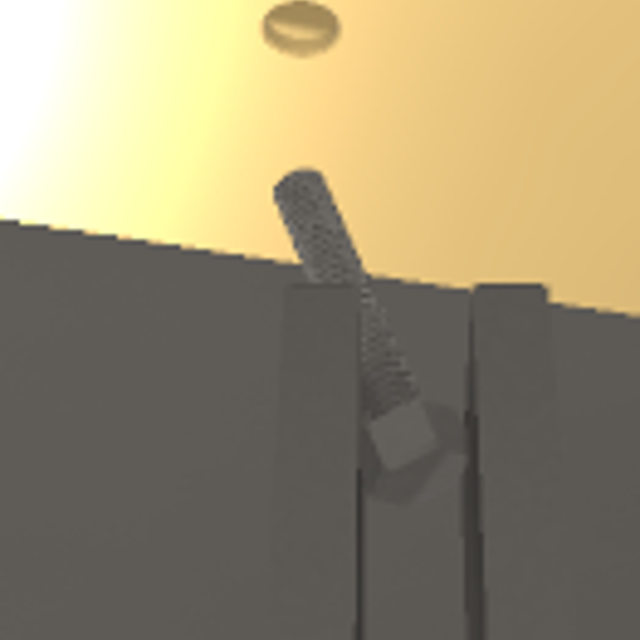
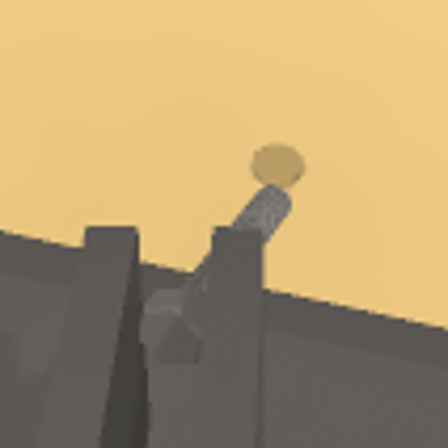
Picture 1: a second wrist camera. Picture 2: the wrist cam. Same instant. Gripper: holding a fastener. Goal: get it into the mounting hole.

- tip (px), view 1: (297, 185)
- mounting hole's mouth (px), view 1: (301, 29)
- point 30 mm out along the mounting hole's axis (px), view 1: (283, 364)
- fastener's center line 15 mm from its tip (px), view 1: (368, 349)
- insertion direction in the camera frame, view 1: [0.00, -0.69, 0.72]
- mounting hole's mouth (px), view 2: (277, 168)
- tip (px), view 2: (274, 200)
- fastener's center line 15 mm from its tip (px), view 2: (214, 278)
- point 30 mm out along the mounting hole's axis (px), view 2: (271, 331)
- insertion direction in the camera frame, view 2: [0.03, -0.60, 0.80]
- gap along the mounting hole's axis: 12.4 mm
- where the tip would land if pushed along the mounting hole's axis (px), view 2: (276, 140)
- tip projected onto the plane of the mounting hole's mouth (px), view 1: (304, 61)
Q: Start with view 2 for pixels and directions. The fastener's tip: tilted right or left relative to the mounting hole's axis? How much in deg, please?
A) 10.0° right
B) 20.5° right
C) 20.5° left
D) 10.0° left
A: B
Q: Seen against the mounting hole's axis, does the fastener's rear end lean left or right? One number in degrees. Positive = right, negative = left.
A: -20.5
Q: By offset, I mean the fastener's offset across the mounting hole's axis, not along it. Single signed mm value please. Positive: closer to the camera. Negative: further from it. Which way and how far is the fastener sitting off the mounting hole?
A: 3.5
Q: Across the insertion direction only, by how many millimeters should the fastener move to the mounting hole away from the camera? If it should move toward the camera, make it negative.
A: +3.5 mm
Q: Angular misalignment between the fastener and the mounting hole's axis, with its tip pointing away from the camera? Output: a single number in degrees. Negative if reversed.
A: -0.6
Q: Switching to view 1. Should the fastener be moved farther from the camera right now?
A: No
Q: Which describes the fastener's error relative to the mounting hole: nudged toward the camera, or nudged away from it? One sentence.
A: It's nudged away from the camera.
